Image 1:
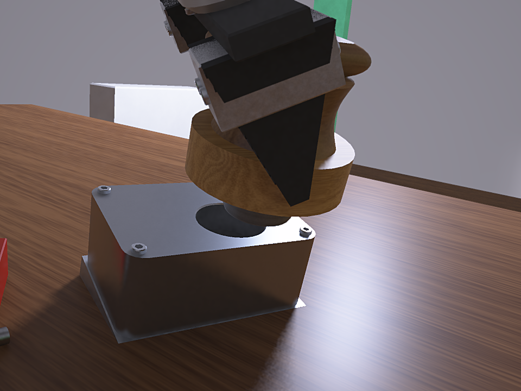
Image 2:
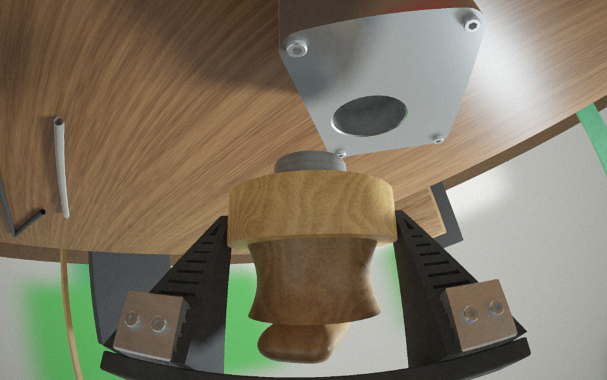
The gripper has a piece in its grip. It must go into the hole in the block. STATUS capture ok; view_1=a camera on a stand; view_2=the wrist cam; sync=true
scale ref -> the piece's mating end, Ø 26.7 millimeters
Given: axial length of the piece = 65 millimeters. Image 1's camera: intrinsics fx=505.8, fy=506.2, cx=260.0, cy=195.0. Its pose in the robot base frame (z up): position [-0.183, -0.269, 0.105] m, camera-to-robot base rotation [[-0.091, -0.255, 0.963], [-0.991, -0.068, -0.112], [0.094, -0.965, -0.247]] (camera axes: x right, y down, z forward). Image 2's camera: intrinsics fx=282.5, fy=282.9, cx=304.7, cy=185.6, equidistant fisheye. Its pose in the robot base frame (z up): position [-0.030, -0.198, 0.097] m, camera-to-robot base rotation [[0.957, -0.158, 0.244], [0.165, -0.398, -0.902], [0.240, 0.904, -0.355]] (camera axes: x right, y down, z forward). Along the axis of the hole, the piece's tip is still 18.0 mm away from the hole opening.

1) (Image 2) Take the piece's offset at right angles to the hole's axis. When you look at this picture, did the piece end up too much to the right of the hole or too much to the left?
left
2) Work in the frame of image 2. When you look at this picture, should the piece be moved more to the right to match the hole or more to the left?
right
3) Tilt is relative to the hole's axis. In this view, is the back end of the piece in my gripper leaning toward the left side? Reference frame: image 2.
Yes
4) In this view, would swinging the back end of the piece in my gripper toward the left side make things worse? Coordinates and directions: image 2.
Yes
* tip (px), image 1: [257, 209]
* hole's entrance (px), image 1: [230, 219]
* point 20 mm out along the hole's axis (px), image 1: [238, 176]
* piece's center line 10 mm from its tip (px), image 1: [262, 185]
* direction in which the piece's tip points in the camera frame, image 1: [-0.20, 0.88, 0.42]
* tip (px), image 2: [309, 164]
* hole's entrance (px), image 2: [369, 118]
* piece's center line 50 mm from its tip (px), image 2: [314, 303]
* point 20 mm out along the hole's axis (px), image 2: [377, 164]
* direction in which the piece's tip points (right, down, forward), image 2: [-0.03, -0.95, 0.32]
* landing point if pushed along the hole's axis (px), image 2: [306, 123]
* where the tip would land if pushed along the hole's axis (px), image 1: [248, 250]
